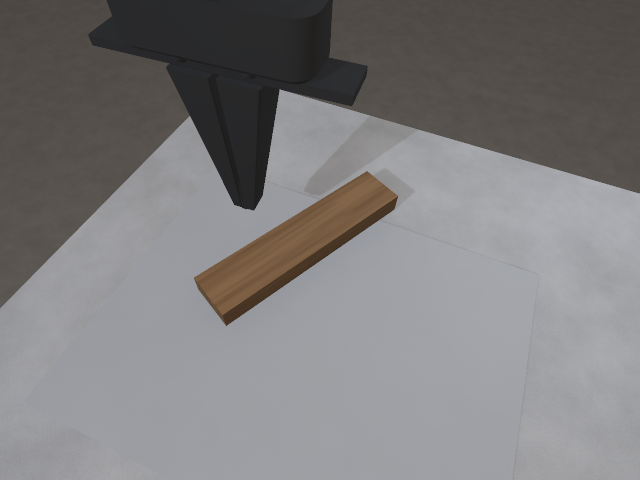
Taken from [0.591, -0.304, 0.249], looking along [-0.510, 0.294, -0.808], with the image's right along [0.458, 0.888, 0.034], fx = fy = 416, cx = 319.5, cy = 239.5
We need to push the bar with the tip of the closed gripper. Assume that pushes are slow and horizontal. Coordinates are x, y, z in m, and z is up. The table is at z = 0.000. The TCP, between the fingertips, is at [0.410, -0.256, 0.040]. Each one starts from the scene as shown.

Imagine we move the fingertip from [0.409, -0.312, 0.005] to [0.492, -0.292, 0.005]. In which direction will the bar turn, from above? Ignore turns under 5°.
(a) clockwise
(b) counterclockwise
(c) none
b

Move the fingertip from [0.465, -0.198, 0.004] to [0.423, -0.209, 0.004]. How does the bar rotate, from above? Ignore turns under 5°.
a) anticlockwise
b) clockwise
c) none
a

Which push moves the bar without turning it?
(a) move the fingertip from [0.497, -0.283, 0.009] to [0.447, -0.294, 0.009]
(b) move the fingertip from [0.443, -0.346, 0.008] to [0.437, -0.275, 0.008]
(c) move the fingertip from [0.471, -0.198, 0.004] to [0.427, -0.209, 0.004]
(b)

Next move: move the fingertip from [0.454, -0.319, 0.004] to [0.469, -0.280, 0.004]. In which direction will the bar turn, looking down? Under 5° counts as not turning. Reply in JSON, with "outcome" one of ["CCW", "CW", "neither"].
{"outcome": "CCW"}

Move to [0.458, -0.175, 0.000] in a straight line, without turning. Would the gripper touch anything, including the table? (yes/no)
yes

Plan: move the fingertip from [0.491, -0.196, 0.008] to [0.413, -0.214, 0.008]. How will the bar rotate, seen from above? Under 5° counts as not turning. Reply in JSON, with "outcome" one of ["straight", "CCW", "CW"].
{"outcome": "CCW"}

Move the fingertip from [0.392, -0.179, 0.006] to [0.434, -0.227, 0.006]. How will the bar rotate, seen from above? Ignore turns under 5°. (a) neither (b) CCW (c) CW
c

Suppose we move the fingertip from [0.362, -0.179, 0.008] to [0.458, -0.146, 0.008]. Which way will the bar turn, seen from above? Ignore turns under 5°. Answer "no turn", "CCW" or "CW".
CW

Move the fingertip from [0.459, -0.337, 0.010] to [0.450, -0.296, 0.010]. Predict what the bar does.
It slides along with almost no turn.

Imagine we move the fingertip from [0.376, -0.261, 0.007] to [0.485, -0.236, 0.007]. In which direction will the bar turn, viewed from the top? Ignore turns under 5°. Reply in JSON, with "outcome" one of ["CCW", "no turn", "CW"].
{"outcome": "CCW"}
